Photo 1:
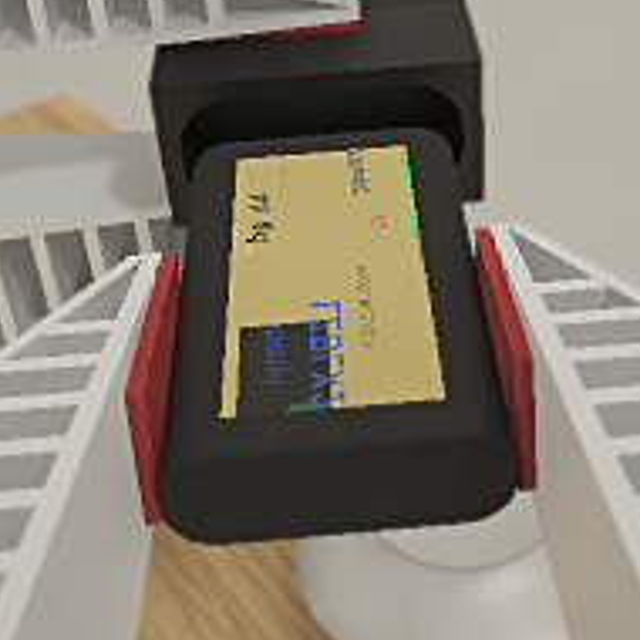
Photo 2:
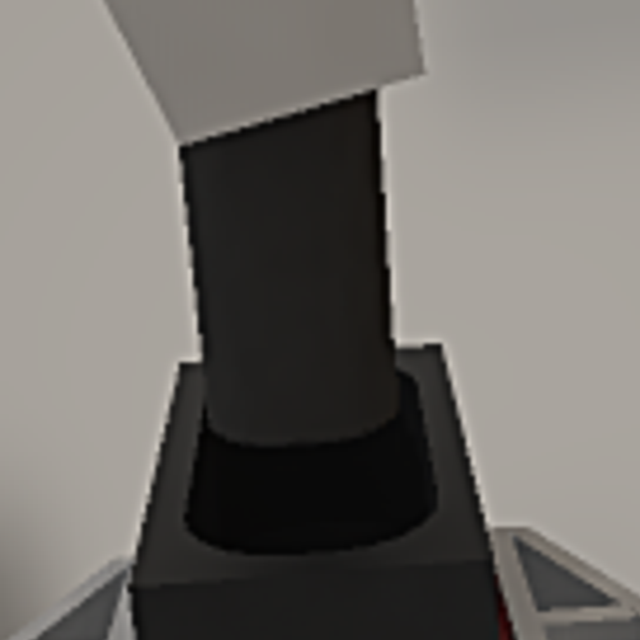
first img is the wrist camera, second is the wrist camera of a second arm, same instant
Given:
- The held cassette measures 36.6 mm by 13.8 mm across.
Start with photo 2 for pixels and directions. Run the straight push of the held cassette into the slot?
Yes. It's lined up and straight, so guide it straight in.

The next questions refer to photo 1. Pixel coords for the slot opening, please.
(323, 147)

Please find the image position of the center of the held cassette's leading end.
(324, 174)

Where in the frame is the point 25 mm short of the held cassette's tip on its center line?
(330, 287)

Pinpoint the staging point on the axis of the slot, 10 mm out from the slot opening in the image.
(325, 186)

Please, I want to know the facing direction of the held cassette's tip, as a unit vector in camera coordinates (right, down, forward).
[-0.06, -0.54, 0.84]

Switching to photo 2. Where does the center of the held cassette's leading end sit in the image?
(304, 363)

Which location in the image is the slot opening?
(311, 444)

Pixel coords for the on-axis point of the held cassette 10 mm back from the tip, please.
(294, 242)

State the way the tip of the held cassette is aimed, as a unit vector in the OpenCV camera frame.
[0.06, 0.93, 0.36]

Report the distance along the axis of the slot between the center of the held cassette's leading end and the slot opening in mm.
7 mm

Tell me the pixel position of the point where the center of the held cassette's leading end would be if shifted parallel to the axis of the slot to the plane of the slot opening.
(311, 444)

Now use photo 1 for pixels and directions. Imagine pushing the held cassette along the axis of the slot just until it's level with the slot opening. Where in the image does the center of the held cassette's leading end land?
(323, 147)

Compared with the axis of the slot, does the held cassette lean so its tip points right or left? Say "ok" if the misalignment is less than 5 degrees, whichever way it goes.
ok
